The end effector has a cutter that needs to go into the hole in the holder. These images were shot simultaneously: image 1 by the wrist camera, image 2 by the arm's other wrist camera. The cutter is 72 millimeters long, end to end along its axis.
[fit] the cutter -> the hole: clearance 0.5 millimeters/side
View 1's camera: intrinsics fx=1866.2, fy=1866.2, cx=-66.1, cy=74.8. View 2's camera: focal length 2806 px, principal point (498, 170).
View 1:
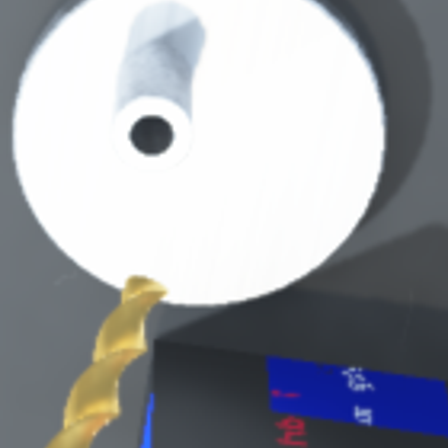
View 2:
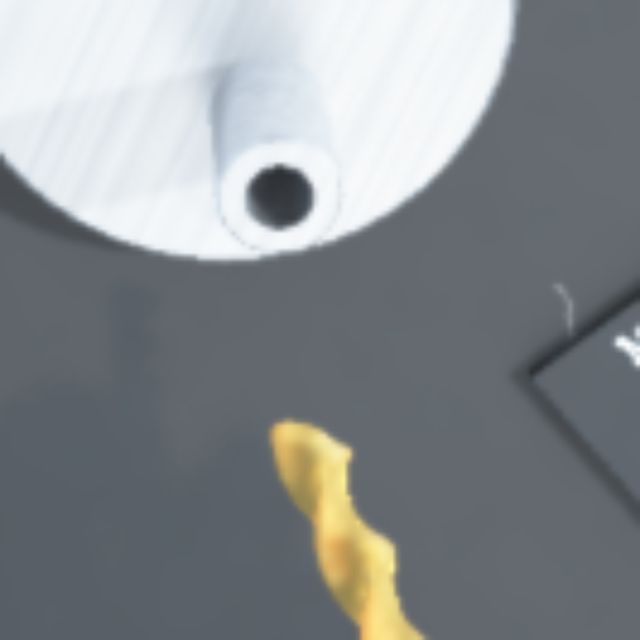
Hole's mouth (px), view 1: (151, 135)
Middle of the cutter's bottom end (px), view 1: (147, 285)
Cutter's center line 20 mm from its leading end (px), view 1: (108, 374)
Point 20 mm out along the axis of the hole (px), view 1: (149, 198)
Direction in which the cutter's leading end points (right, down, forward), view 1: [0.30, -0.35, 0.89]
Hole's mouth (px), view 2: (279, 197)
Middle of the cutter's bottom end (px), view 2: (303, 439)
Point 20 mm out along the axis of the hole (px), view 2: (291, 295)
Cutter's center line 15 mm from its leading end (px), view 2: (353, 549)
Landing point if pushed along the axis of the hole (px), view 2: (275, 200)
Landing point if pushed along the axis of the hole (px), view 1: (153, 132)
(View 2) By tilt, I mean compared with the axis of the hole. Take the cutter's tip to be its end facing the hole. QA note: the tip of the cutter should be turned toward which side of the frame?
Right
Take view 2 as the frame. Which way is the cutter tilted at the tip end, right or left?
Left
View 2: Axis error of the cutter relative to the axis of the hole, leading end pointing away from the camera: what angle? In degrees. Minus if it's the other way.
-4
